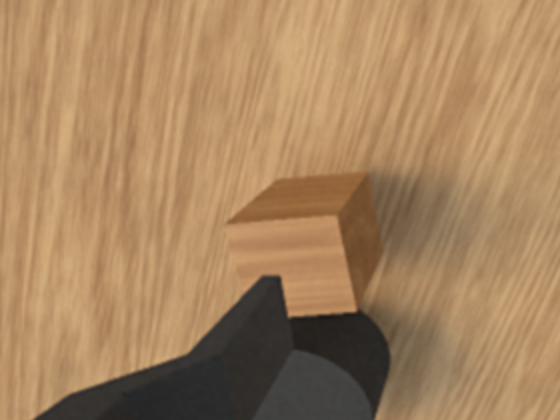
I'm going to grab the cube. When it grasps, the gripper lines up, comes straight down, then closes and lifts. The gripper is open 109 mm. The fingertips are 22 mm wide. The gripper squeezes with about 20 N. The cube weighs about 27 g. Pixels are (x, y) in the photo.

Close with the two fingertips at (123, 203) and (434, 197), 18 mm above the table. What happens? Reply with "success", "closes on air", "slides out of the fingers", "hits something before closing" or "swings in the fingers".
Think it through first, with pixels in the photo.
Way in: clear.
The fingers overlap it by 18 mm from their tips.
Width at the pads: 37 mm
Once gripped, the pads press on it head-on.
Weight: about 27 g
Center of mass: (314, 240), 14 mm horizontally from the middle of where it's gripped
The pads can hold that.
Answer: success
